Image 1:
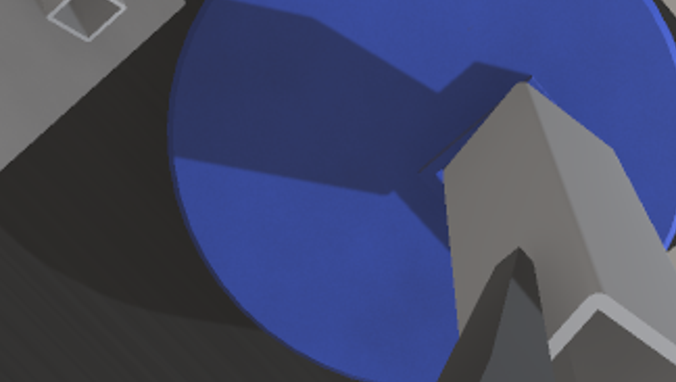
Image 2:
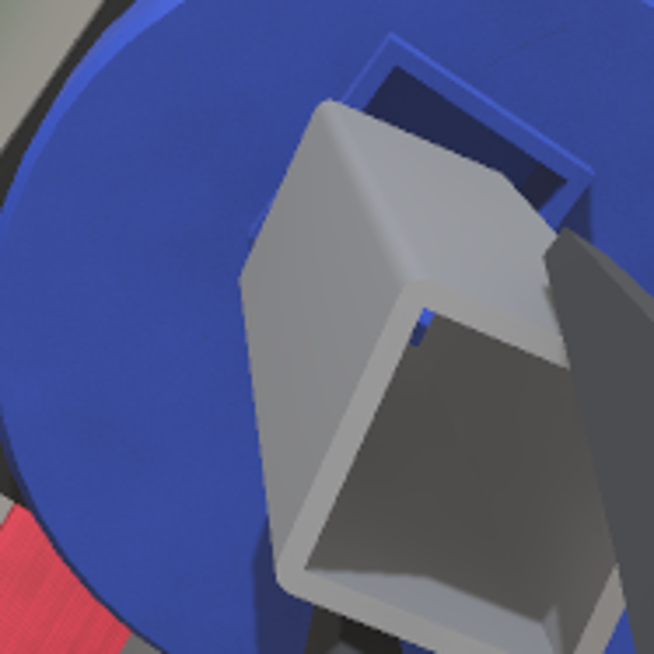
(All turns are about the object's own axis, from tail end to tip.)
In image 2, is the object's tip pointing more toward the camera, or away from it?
away
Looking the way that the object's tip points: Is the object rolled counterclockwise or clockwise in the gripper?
counterclockwise
